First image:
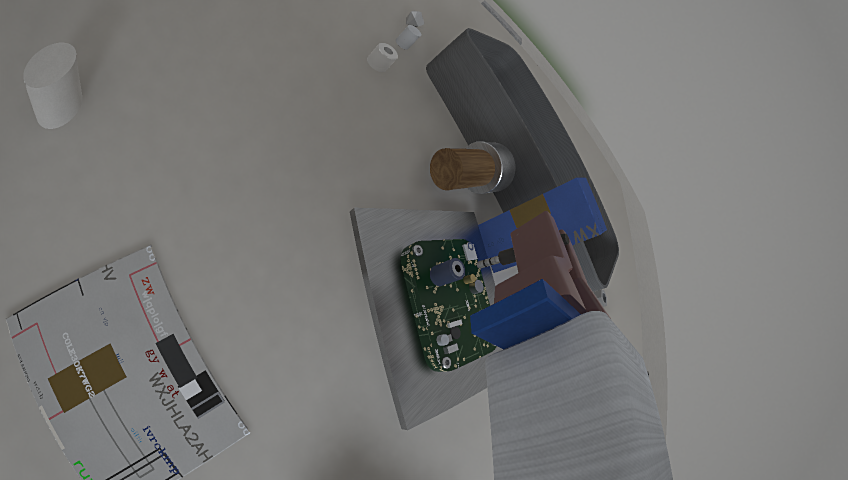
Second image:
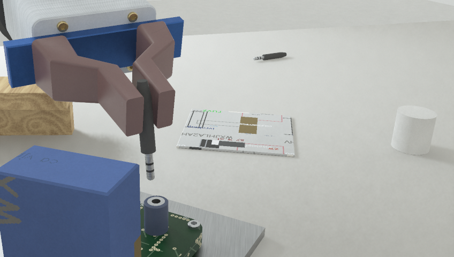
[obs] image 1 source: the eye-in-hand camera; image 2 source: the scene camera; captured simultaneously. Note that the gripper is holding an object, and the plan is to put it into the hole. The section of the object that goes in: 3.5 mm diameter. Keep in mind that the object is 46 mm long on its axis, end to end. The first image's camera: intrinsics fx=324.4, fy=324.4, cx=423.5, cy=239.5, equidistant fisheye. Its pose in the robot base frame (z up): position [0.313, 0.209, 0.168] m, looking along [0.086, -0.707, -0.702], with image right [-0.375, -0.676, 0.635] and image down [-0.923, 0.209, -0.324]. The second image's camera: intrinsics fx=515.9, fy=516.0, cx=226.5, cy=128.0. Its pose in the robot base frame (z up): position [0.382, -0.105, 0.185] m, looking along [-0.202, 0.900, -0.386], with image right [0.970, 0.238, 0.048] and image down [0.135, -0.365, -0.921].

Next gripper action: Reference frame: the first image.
Swing the object's rear end 3.4° up in the image, pivoting on its tip. Shift the object 2.0 mm up in the image and 1.1 mm closer to the camera. Then push it straight in.
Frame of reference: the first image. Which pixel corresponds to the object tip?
(478, 265)
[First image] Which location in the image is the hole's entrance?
(457, 268)
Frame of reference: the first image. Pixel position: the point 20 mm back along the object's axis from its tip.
(513, 254)
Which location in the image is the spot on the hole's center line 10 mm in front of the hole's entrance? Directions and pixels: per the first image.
(472, 262)
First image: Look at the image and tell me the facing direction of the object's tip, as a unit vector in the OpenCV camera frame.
[-0.68, 0.27, 0.68]
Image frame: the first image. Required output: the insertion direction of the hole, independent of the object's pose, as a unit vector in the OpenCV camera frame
[-0.63, 0.32, 0.70]
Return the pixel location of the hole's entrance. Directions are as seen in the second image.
(156, 201)
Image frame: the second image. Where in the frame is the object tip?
(150, 178)
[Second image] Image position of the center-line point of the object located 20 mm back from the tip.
(147, 138)
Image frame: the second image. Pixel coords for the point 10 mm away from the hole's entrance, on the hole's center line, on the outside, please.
(155, 182)
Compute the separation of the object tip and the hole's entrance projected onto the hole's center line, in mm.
11.7
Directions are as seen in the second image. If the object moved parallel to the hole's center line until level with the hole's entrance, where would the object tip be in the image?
(151, 201)
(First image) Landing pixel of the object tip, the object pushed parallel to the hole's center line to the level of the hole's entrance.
(460, 271)
